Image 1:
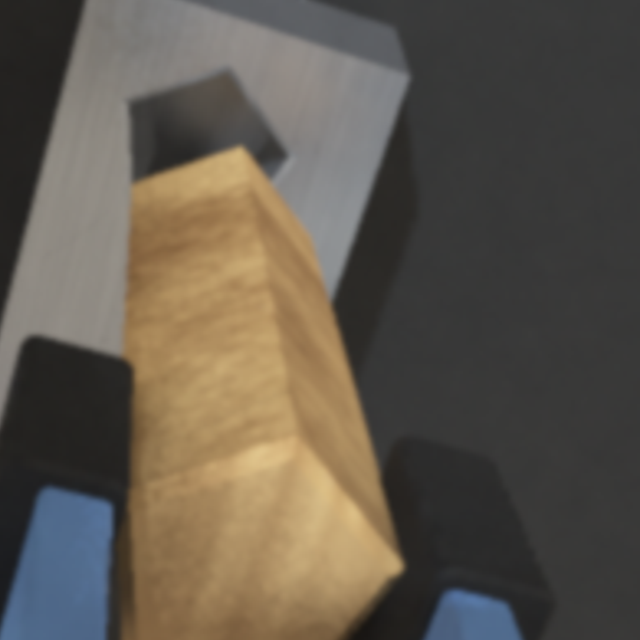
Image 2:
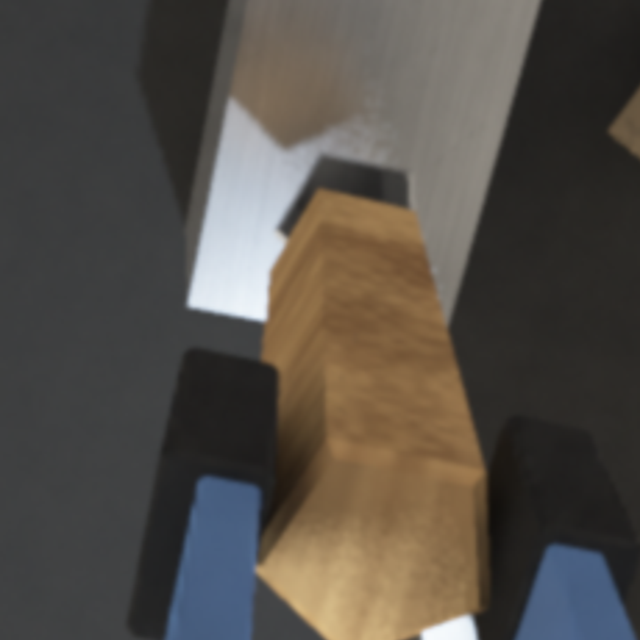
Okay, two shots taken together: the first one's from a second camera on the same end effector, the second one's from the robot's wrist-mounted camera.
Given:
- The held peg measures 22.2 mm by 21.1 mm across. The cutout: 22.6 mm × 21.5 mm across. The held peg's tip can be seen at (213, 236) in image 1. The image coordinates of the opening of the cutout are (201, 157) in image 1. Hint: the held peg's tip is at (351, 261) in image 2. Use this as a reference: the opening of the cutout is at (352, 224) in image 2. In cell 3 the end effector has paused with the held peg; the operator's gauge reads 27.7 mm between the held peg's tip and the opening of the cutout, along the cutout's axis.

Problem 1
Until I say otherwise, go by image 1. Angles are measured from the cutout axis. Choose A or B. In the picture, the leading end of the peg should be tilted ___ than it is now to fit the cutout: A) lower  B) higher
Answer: A
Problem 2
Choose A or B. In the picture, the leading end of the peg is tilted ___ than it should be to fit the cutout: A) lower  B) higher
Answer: B
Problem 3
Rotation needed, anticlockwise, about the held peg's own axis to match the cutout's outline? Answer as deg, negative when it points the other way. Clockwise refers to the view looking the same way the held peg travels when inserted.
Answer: 0.0
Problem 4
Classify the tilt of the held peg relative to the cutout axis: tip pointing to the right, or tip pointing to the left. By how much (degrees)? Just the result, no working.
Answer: 4.9° left
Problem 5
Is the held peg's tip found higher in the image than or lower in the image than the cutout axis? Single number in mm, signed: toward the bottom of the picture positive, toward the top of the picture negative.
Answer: +3.3
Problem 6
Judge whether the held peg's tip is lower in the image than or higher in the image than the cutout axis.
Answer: Lower
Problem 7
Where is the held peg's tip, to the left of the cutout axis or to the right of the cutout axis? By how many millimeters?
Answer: 3.1 mm right
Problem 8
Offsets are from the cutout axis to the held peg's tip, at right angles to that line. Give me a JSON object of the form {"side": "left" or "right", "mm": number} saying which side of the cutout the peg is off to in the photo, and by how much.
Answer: {"side": "right", "mm": 3.1}
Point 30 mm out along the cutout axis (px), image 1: (185, 214)
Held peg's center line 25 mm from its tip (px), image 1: (220, 305)
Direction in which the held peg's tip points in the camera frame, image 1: [-0.07, -0.44, 0.89]
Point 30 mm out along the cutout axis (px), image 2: (377, 286)
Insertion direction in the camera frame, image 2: [-0.15, -0.46, 0.87]
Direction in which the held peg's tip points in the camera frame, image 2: [-0.07, -0.44, 0.89]
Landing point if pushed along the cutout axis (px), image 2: (331, 206)
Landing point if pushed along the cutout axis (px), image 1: (224, 182)
